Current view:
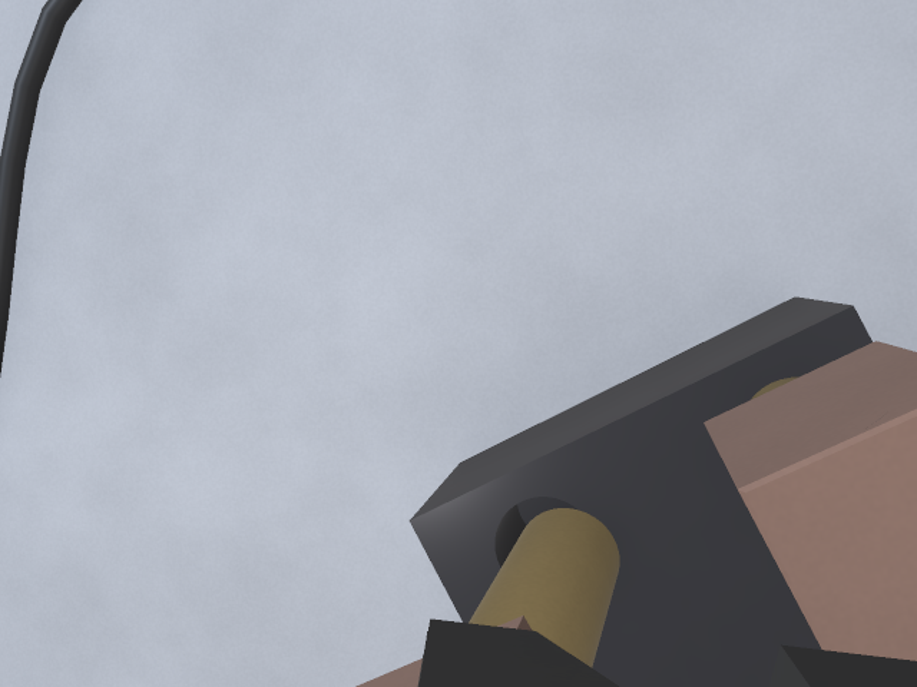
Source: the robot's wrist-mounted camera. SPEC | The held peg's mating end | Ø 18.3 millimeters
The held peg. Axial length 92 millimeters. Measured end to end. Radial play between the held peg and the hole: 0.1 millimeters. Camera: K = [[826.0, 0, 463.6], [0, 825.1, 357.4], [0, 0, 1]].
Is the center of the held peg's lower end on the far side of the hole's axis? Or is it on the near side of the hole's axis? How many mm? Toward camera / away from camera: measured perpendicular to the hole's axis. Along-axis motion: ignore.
far side, 0.1 mm
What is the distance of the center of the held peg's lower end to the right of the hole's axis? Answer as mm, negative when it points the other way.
+4.4
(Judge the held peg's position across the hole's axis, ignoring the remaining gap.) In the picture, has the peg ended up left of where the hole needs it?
No
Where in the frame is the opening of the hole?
x=545, y=546
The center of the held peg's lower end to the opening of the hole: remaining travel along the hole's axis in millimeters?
1.4 mm
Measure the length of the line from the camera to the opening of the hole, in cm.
15.4 cm
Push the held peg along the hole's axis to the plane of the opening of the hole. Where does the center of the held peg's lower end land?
x=568, y=554
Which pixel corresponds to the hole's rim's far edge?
x=533, y=593
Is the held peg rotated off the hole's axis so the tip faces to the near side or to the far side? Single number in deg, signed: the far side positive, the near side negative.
-6.3
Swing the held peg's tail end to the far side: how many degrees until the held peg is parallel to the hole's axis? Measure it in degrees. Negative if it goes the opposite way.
-6.3
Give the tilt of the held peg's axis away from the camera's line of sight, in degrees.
26.3°
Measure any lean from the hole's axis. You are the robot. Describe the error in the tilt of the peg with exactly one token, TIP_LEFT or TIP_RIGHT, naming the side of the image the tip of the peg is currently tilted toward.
TIP_RIGHT
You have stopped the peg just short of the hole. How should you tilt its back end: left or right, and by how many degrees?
Right, 4.8°
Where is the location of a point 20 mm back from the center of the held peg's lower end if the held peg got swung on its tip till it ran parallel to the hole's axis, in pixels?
x=559, y=600
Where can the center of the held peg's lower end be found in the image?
x=568, y=556
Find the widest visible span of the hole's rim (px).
104 px
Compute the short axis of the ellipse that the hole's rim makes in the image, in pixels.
97 px
